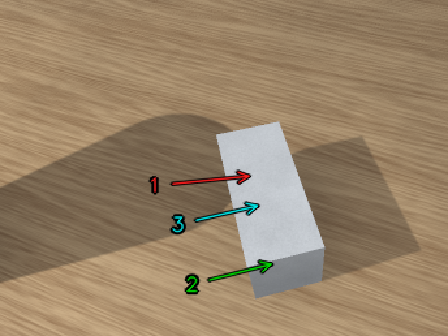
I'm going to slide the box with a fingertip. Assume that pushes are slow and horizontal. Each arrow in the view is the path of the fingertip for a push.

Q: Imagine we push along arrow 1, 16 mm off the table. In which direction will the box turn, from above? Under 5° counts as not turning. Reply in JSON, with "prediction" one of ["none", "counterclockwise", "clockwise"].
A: {"prediction": "clockwise"}

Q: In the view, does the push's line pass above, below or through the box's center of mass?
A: Above it

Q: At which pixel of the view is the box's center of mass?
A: (267, 206)

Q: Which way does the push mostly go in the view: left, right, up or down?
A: right

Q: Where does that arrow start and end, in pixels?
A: From (172, 183) to (248, 176)
